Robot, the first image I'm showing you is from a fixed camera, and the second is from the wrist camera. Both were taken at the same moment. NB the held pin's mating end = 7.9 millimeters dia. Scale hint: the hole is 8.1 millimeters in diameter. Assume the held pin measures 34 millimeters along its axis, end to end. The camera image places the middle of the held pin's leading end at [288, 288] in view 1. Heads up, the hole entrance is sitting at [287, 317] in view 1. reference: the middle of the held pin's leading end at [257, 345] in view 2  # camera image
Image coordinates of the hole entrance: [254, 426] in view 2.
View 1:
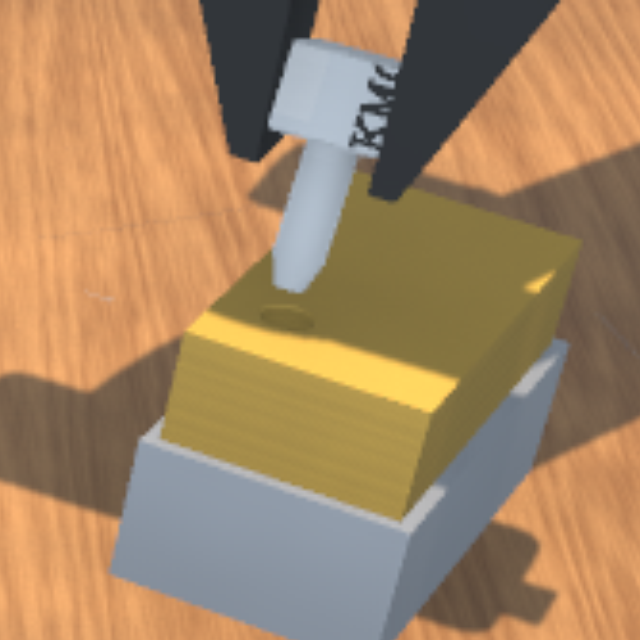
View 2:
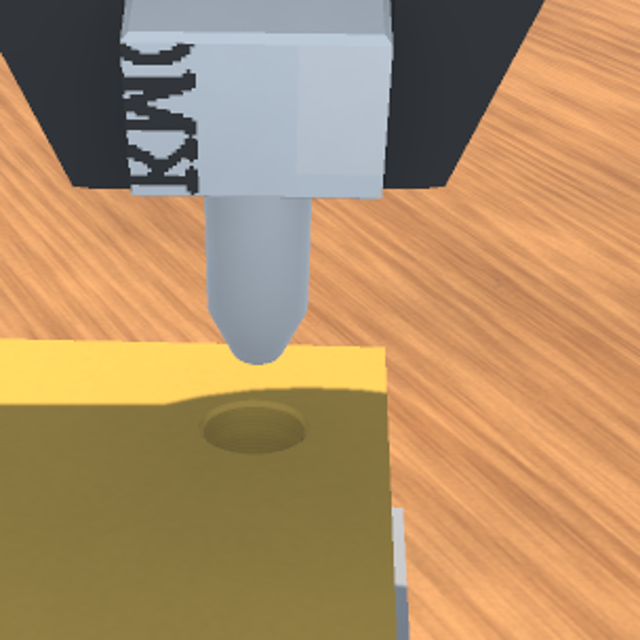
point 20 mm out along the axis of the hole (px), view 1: [318, 192]
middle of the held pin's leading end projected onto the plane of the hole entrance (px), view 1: [279, 324]
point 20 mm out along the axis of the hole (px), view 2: [253, 191]
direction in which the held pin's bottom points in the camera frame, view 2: [0.00, 0.69, 0.72]

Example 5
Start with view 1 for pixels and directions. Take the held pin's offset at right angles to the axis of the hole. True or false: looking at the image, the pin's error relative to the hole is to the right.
False

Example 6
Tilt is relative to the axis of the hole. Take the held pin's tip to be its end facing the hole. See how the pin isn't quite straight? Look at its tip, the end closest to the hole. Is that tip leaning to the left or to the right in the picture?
Left

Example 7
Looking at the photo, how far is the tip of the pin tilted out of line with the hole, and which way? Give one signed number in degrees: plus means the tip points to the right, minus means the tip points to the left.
-4°

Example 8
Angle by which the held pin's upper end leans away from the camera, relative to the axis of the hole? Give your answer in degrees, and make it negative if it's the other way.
18

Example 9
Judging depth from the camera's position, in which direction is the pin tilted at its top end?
Away from the camera's position
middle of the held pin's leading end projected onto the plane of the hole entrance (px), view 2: [257, 409]

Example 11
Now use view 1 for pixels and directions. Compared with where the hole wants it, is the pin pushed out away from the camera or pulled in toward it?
Pulled in

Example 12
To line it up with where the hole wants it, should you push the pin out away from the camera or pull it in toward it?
Push out
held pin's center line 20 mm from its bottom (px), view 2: [258, 144]
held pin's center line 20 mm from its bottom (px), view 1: [331, 153]
